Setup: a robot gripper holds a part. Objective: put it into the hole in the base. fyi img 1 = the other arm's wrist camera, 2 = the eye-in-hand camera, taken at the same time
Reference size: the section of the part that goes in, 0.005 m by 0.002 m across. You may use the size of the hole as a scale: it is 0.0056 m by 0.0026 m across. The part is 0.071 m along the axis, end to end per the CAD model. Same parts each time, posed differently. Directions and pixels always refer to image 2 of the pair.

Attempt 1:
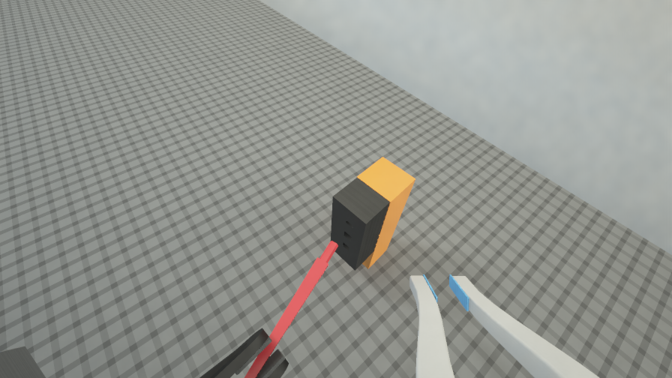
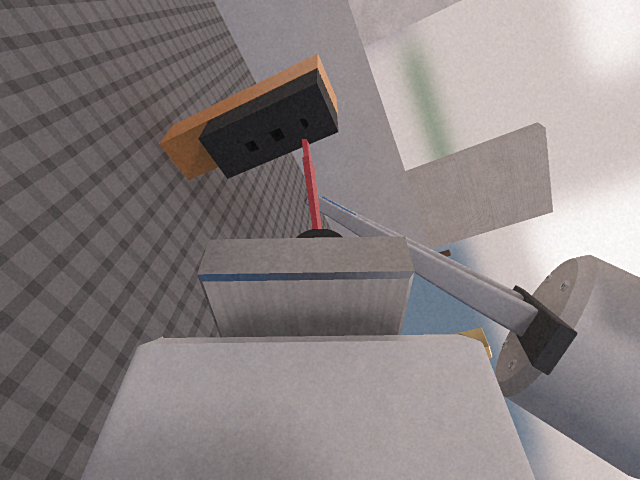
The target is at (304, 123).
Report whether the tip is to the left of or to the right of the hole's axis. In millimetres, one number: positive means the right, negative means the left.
1.2
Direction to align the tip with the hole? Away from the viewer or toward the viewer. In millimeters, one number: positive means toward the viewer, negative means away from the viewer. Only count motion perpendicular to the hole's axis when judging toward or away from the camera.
2.1
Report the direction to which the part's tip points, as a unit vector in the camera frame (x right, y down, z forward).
[-0.11, -0.82, 0.56]
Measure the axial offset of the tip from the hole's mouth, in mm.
14.4

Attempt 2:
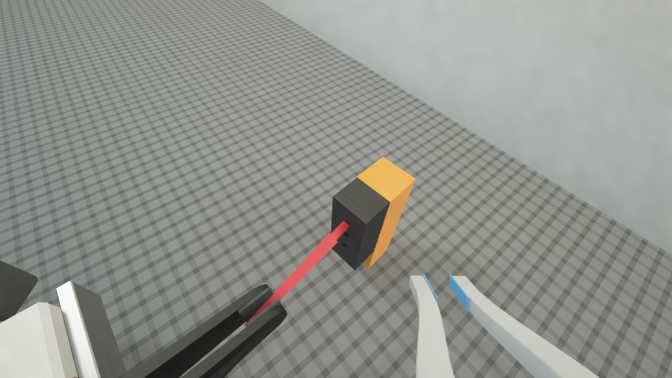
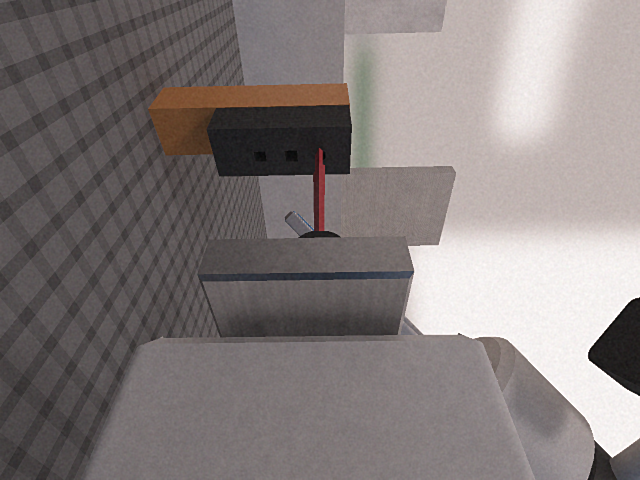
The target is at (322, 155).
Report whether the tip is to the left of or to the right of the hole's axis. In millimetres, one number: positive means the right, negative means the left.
-1.6
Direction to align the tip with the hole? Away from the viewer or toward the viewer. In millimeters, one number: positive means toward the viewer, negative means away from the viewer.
-1.8
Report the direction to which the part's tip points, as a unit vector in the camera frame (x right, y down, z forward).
[0.00, -0.77, 0.64]
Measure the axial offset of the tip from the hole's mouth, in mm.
0.3

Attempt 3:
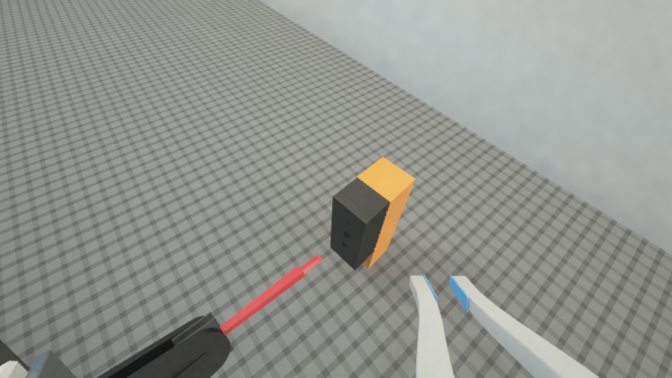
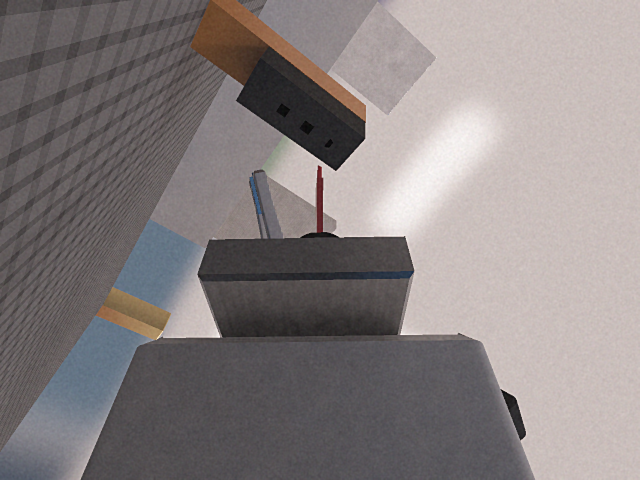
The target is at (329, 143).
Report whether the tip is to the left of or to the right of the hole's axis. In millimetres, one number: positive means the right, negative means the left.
-2.5
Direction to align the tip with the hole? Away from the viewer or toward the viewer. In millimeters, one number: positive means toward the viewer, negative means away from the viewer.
1.0
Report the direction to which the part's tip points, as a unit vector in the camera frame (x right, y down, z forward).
[0.00, -0.67, 0.75]
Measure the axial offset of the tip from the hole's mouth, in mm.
25.2

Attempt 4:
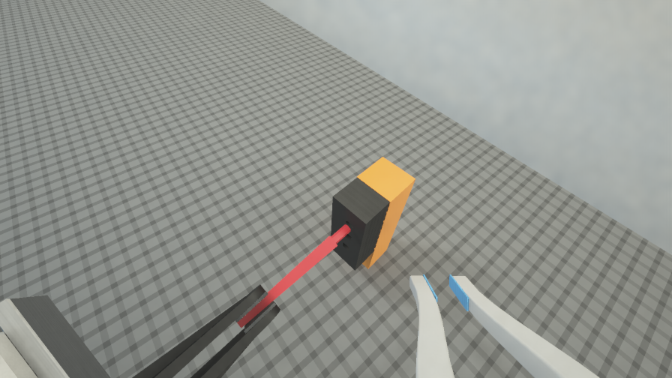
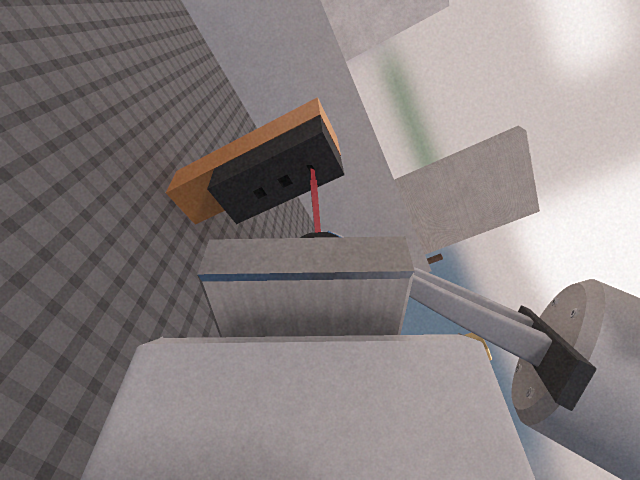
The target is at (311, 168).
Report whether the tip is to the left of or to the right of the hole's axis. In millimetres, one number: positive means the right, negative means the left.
0.4
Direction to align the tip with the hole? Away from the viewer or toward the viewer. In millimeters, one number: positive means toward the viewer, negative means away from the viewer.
1.0
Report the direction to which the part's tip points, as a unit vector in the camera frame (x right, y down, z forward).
[-0.06, -0.64, 0.76]
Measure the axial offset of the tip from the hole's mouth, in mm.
2.0

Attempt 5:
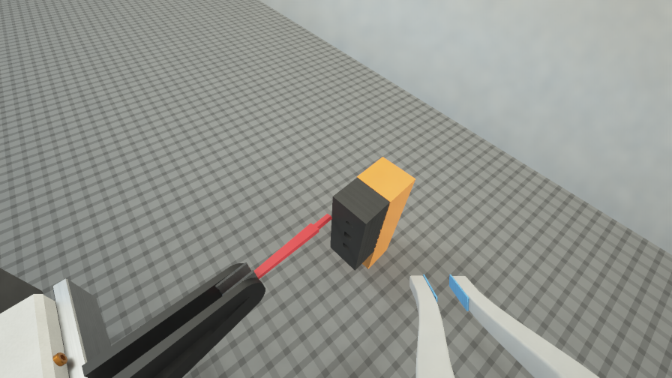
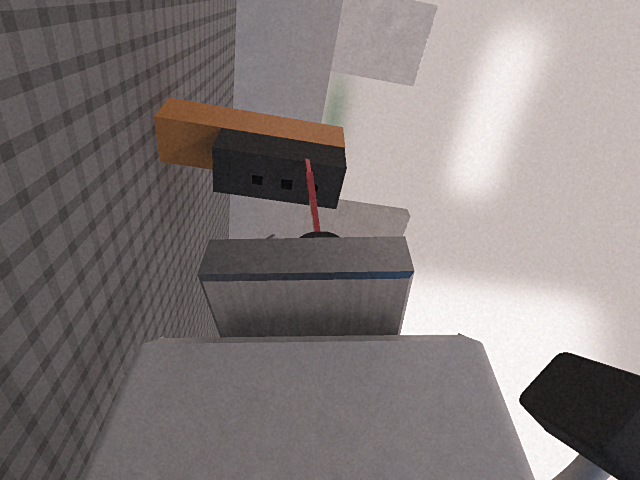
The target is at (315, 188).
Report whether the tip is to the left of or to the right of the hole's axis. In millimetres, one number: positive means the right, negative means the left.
-4.1
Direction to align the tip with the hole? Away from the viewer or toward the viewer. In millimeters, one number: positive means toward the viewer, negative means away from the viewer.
-15.2
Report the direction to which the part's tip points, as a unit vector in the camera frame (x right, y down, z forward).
[-0.10, -0.71, 0.70]
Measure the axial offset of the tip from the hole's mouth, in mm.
1.6
